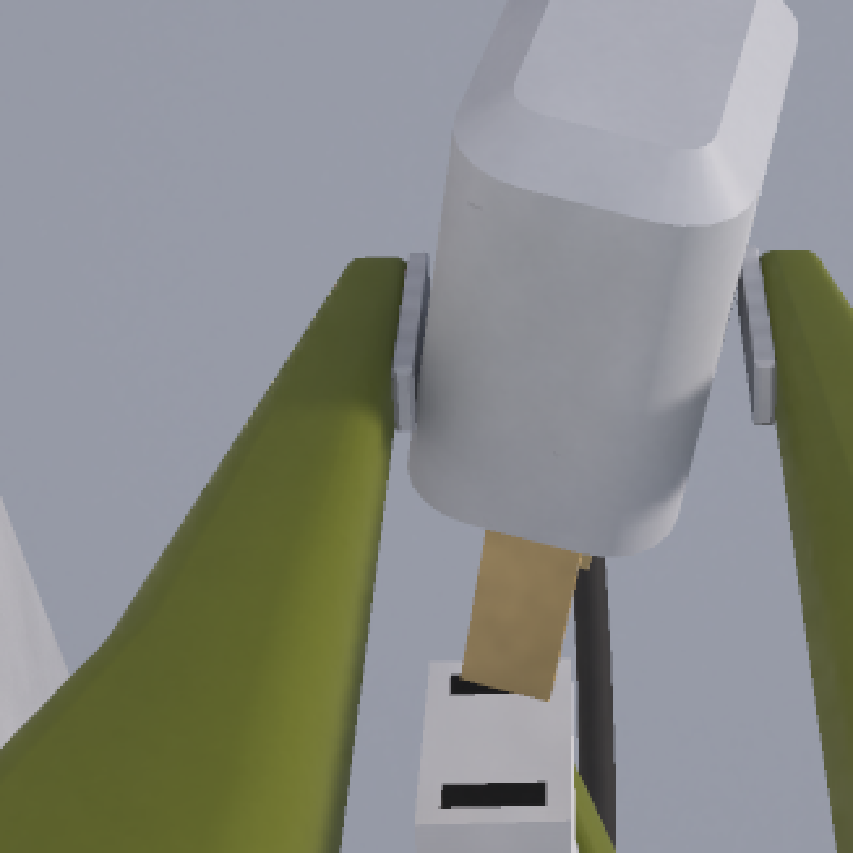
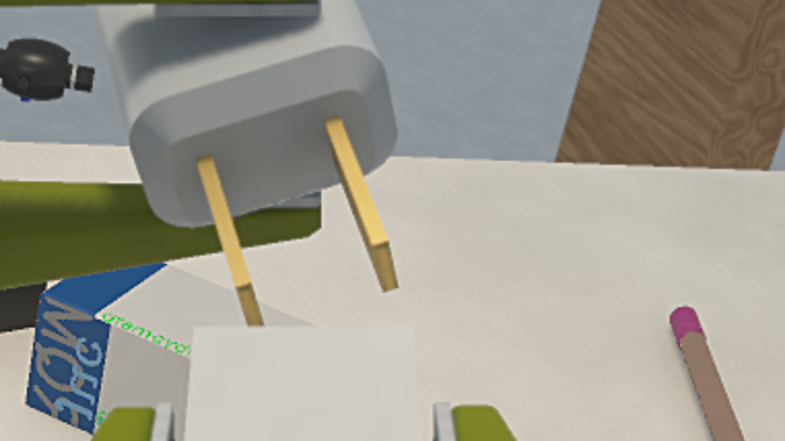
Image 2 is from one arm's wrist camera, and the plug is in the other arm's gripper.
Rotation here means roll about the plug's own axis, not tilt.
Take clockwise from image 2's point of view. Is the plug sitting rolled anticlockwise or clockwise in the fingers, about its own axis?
anticlockwise
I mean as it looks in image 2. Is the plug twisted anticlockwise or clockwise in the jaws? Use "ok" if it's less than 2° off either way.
anticlockwise
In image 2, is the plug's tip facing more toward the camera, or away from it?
toward
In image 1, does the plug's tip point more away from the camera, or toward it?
away
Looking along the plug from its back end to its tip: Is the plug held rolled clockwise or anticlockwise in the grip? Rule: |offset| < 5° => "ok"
clockwise
